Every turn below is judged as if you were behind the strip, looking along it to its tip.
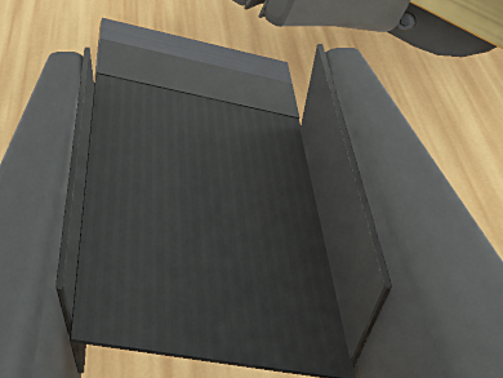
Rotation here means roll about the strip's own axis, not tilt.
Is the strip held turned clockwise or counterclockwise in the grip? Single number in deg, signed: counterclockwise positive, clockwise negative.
-19
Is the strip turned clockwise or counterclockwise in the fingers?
clockwise
